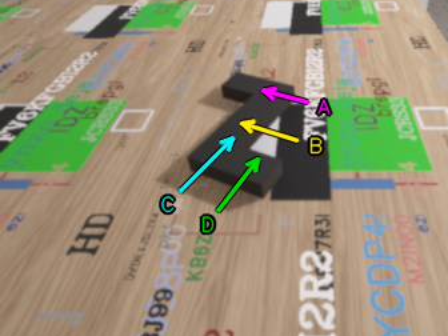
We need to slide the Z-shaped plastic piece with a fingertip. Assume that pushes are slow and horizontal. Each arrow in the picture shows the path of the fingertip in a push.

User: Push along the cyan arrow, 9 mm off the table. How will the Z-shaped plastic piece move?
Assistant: It slides along with almost no turn.
